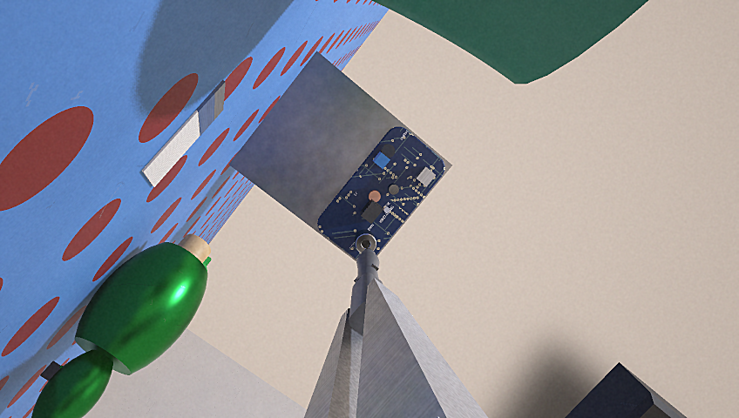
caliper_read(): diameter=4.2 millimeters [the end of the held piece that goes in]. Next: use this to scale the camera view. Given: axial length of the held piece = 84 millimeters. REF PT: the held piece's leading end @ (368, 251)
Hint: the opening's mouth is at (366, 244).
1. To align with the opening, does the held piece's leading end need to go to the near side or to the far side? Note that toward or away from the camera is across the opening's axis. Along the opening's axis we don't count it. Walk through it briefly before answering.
Tip at (368, 251), opening at (366, 244)
Gap along the axis ≈ 8.9 mm
Pushed straight in, it lands at (366, 247)
Its miss has a component of 3.3 px to the far side
Scale that way ≈ 1.89 px/mm
Offset = 3.3 / 1.89 = 1.7 mm
=> near side
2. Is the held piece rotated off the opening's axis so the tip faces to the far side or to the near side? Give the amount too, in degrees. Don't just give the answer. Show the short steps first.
Tip at (368, 251)
30 mm back along its center line: (367, 270)
If it were straight, that would be at (373, 270)
The difference has a component of 1.7 px to the near side
At about 2.21 px/mm, that's 1.7 / 2.21 = 0.8 mm
Its tail end leans asin(0.8 / 30) = 2° that way, so its tip points to the far side
=> 2° to the far side
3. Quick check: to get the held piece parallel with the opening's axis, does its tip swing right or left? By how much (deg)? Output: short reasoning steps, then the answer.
Tip at (368, 251)
30 mm back along its center line: (367, 270)
If it were straight, that would be at (373, 270)
The difference has a component of 5.4 px left
At about 2.31 px/mm, that's 5.4 / 2.31 = 2.3 mm
Its tail end leans asin(2.3 / 30) = 4° that way, so its tip points right
=> 4° left
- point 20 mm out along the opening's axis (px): (369, 254)
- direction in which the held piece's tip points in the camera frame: [0.00, -0.18, 0.98]
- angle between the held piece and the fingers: 0°
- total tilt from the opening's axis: 5°
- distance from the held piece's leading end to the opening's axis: 1.7 mm
